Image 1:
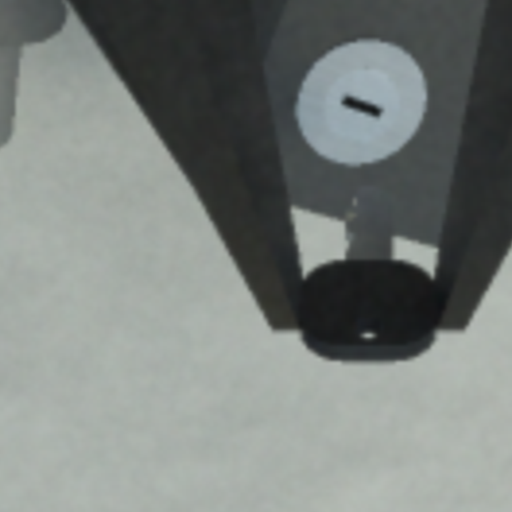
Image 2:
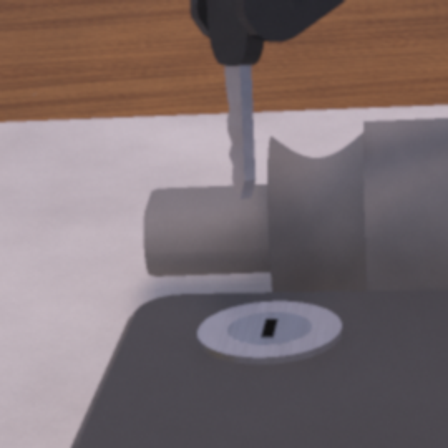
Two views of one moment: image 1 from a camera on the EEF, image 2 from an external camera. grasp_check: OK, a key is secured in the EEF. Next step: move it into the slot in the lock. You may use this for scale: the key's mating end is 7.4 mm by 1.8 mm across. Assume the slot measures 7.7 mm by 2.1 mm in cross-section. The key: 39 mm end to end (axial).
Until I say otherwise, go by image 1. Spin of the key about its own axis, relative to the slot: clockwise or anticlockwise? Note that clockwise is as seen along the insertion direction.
anticlockwise
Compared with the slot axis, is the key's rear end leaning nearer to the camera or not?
yes
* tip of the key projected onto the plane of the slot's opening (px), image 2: (251, 323)
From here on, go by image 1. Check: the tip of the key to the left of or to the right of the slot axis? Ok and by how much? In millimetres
left, 3.5 mm
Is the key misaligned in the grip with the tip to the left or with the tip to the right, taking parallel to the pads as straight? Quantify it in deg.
0 deg
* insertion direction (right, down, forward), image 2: [0.06, 0.91, 0.42]
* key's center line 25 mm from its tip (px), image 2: (236, 32)
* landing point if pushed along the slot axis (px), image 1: (345, 118)
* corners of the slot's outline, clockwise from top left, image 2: (265, 319), (278, 318), (273, 337), (260, 337)
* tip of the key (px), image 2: (243, 197)
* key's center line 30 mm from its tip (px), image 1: (368, 311)
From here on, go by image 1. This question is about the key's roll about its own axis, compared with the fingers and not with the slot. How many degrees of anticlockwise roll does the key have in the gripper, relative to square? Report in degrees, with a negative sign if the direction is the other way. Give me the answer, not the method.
0
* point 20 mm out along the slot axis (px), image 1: (386, 175)
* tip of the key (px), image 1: (368, 191)
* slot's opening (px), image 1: (362, 106)
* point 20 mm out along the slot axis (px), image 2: (261, 207)
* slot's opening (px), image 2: (269, 328)
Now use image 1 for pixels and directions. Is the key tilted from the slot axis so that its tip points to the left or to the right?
right
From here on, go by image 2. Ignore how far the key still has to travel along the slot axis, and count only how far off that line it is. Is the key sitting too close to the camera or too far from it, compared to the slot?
Too far
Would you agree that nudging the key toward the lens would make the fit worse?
No
